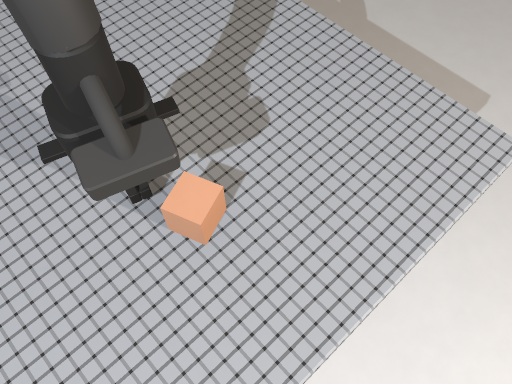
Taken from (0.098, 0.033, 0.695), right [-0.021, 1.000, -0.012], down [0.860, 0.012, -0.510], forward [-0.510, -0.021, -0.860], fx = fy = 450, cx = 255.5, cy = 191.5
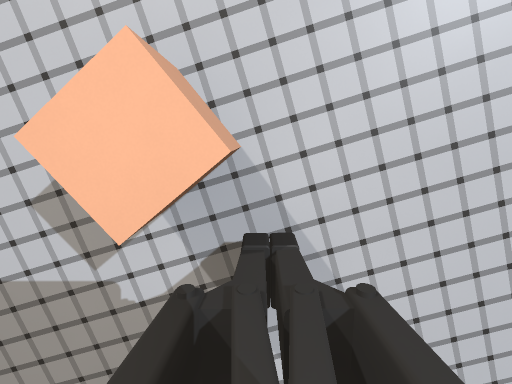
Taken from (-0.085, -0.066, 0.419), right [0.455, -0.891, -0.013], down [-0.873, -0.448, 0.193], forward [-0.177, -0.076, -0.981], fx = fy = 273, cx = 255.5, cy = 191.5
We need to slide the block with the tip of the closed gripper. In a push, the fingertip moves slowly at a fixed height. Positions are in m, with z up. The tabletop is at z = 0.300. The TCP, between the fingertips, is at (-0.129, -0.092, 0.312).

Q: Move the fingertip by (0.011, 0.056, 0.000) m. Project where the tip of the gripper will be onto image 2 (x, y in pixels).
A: (156, 178)

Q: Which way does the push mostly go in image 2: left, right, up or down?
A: left

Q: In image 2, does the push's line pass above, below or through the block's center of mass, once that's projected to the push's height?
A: Below it

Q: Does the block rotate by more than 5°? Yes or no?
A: Yes
